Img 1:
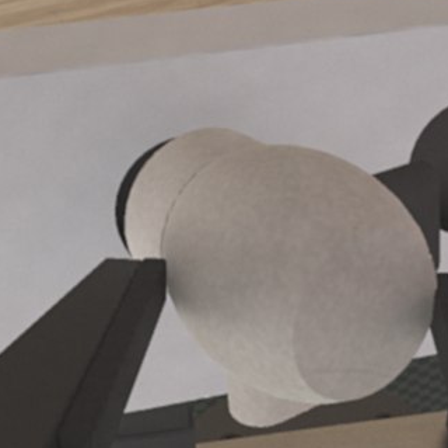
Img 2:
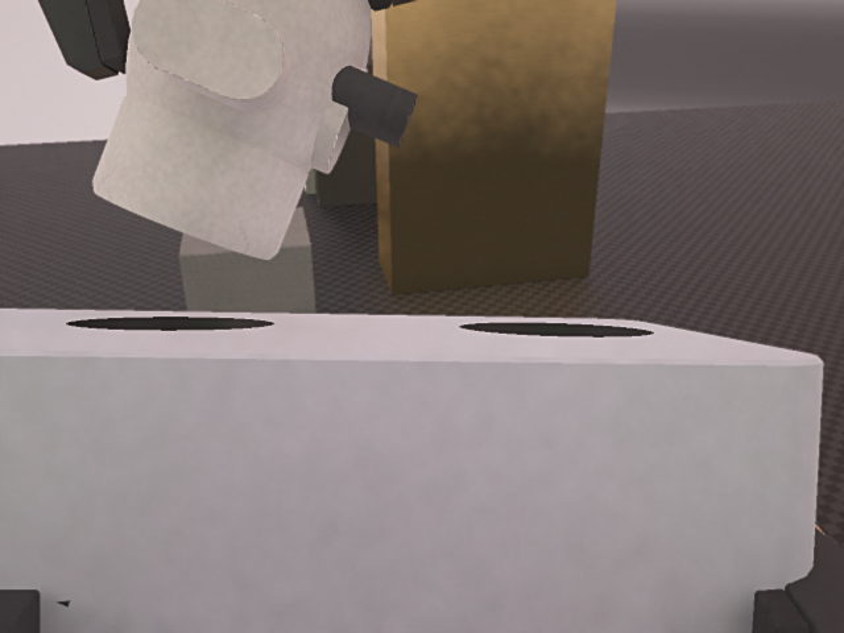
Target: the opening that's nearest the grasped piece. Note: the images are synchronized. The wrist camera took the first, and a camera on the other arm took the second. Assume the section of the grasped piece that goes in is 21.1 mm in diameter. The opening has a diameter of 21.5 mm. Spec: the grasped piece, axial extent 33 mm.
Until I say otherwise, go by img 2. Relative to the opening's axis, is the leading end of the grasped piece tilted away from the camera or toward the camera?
Away
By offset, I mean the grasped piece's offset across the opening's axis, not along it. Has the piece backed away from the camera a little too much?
Yes
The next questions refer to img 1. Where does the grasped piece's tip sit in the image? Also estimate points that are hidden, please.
[201, 208]
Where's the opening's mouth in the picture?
[193, 209]
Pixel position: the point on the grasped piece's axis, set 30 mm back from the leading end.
[347, 302]
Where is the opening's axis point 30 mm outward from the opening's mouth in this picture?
[224, 309]
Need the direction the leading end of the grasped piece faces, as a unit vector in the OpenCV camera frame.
[-0.54, -0.23, 0.81]
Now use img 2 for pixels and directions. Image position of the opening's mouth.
[174, 322]
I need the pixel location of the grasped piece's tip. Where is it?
[185, 226]
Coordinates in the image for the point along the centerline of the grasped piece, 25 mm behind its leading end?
[266, 15]
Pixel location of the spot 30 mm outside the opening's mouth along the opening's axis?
[174, 40]
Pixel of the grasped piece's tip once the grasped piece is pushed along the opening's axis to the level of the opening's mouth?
[185, 320]
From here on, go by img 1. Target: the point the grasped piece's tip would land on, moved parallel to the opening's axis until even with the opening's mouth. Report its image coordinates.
[192, 181]
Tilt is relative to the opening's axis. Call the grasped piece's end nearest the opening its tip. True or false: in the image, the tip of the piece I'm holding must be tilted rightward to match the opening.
True
